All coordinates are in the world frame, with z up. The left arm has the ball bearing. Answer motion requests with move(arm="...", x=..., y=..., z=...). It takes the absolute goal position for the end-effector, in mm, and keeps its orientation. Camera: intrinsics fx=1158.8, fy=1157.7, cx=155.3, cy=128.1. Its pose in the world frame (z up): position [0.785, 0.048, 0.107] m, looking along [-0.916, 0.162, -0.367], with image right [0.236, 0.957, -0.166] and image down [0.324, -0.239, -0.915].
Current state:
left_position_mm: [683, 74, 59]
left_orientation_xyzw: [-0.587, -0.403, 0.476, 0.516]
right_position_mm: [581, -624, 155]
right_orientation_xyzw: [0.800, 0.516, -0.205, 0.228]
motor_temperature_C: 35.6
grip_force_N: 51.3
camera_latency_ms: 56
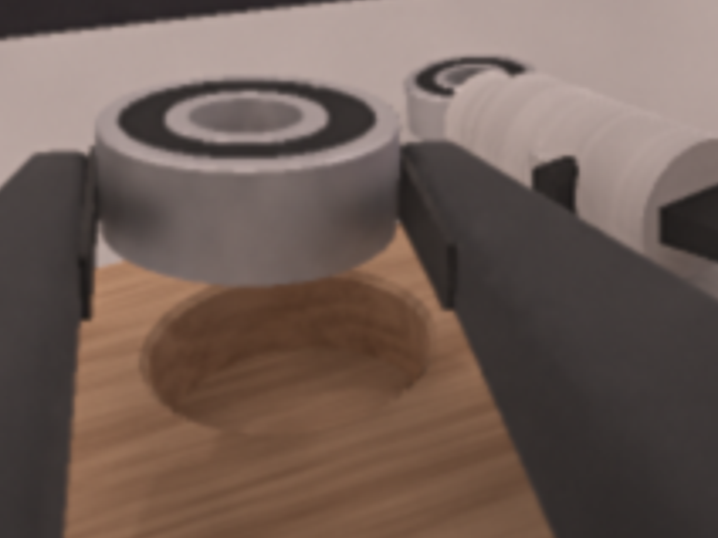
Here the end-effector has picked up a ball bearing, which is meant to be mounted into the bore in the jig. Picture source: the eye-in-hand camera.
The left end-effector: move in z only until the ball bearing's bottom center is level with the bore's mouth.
move(arm="left", x=683, y=74, z=43)
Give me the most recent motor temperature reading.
35.6 C
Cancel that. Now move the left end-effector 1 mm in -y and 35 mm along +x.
move(arm="left", x=718, y=73, z=59)
